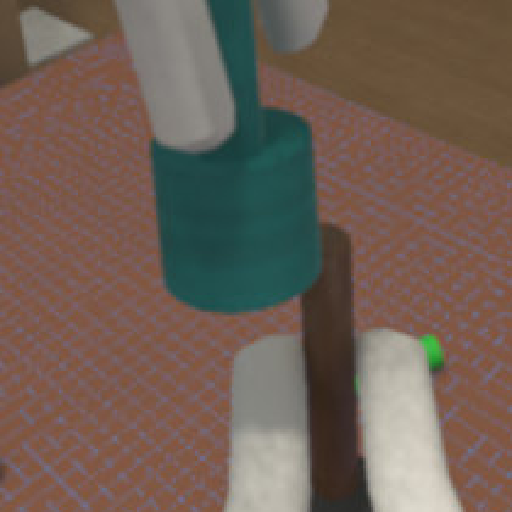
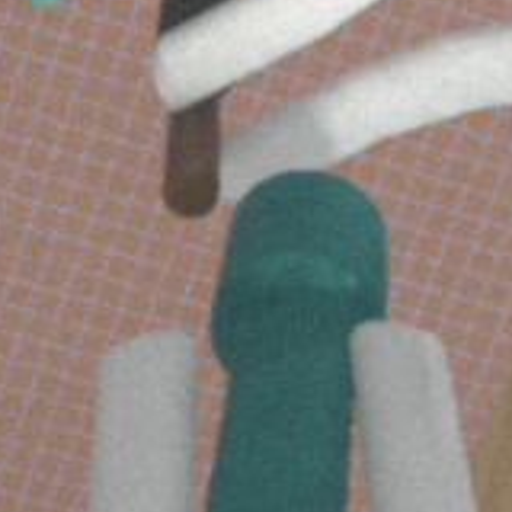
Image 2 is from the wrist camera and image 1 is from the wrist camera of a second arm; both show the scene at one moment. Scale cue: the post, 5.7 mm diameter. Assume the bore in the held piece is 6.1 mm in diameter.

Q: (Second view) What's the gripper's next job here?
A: Tilt the held piece's tail end 7.2 degrees to the right and 5.4 degrees toward the viewer, pivoting on its leading end. Shift the held piece 11.1 mm to the left and 3.6 mm toward the viewer. Then push it straight on.

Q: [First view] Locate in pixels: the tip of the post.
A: [324, 235]

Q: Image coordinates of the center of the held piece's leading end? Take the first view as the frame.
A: [242, 270]

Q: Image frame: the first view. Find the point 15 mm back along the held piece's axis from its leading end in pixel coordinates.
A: [229, 122]

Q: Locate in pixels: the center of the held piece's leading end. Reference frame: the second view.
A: [308, 240]

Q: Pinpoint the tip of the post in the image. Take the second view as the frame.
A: [190, 194]

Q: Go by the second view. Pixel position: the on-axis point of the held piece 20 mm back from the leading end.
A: [290, 383]

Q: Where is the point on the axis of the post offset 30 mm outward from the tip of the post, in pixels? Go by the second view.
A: [180, 377]

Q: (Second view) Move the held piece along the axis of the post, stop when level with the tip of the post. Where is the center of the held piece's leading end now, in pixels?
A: [306, 224]

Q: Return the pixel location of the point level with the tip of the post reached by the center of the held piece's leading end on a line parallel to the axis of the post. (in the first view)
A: [244, 295]

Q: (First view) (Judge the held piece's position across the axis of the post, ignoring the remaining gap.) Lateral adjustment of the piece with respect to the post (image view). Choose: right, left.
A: Right

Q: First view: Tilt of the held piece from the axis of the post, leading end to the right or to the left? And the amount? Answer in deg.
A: 1.4 degrees right
